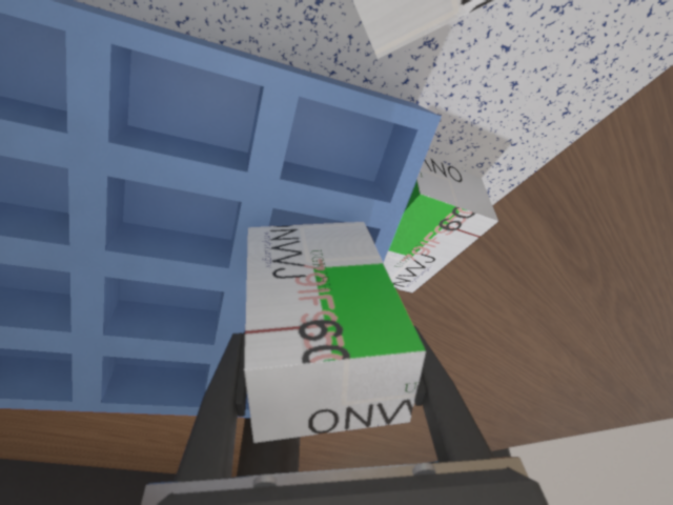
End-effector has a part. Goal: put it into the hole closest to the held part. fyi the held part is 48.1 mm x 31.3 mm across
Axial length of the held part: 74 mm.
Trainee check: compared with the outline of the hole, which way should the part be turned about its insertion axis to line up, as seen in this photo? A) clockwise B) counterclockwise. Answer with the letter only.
A
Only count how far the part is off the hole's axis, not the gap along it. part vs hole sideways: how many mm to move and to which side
5.8 mm, right
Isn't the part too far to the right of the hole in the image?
No
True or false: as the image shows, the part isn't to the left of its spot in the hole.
False
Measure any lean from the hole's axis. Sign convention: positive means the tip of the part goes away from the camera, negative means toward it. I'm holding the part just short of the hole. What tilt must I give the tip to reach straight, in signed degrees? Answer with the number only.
2
